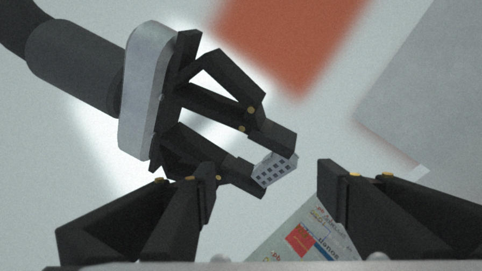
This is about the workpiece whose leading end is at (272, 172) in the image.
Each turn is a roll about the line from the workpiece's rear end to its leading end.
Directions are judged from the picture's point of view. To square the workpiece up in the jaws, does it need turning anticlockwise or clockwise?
anticlockwise
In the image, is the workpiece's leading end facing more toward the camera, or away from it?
toward
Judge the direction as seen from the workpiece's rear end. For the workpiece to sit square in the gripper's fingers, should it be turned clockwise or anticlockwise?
clockwise
